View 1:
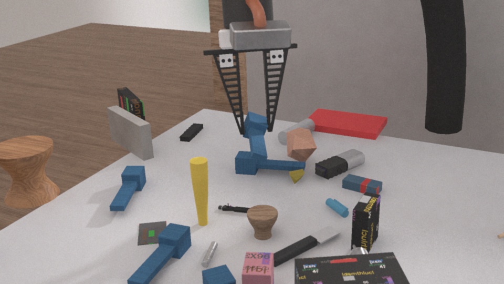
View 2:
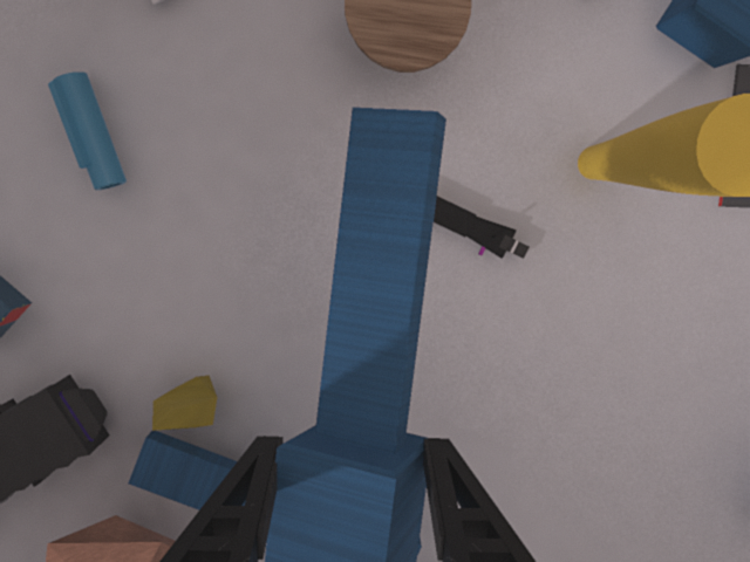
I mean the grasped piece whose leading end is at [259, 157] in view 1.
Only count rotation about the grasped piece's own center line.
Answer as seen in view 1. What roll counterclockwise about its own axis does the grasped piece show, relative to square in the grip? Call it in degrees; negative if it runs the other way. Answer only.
-22
